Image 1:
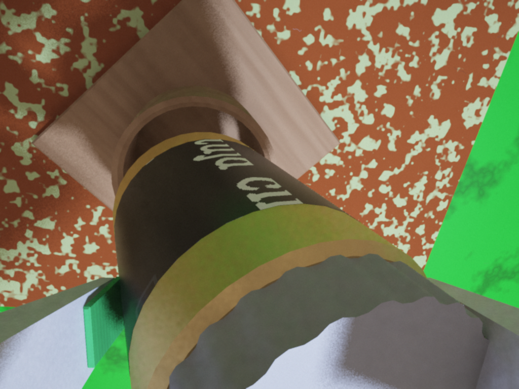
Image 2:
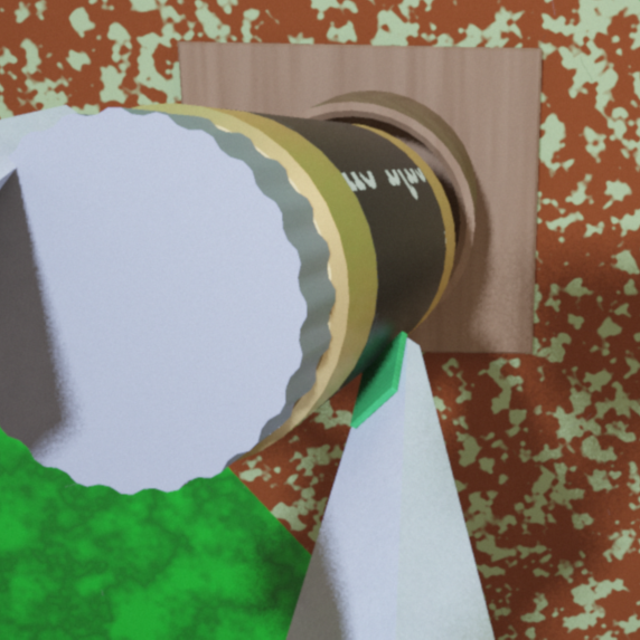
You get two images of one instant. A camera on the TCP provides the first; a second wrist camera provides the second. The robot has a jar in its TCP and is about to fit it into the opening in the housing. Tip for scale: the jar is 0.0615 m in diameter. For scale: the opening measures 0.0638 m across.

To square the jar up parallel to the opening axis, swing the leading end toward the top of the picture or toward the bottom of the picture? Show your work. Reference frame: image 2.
Leading end at [344, 238]
50 mm back along its center line: [263, 262]
If it were straight, that would be at [303, 298]
The difference has a component of 35.0 px toward the top of the picture
At about 4.6 px/mm, that's 35.0 / 4.6 = 7.6 mm
Its rear end leans asin(7.6 / 50) = 9° that way, so its leading end points toward the bottom of the picture
=> Up
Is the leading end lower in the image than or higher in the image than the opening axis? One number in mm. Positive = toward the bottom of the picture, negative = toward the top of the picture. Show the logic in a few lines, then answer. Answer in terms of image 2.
Leading end at [344, 238], opening at [354, 222]
Gap along the axis ≈ 27.3 mm
Pushed straight in, it lands at [359, 215]
Its miss has a component of 7.6 px toward the top of the picture
Scale that way ≈ 3.24 px/mm
Offset = 7.6 / 3.24 = 2.3 mm
=> -2.3
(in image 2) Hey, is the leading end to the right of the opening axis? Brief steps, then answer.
Leading end at [344, 238], opening at [354, 222]
Gap along the axis ≈ 27.3 mm
Pushed straight in, it lands at [359, 215]
Its miss has a component of 6.2 px right
Scale that way ≈ 3.33 px/mm
Offset = 6.2 / 3.33 = 1.9 mm
=> Yes
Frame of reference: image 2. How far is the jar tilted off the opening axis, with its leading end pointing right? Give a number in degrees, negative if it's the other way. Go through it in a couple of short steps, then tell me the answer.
Leading end at [344, 238]
50 mm back along its center line: [263, 262]
If it were straight, that would be at [303, 298]
The difference has a component of 39.7 px left
At about 4.81 px/mm, that's 39.7 / 4.81 = 8.3 mm
Its rear end leans asin(8.3 / 50) = 10° that way, so its leading end points right
=> 10
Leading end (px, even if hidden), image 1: [199, 210]
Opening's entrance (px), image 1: [197, 179]
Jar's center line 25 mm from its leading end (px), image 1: [218, 240]
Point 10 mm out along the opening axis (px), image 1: [198, 187]
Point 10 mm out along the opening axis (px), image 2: [348, 231]
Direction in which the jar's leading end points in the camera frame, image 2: [0.16, -0.07, 0.98]
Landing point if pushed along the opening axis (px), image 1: [198, 185]
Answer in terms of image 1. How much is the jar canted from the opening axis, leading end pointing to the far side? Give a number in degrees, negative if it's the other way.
0
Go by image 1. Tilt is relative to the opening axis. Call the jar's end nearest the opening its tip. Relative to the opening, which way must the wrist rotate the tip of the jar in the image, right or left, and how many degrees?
Right, 13 degrees
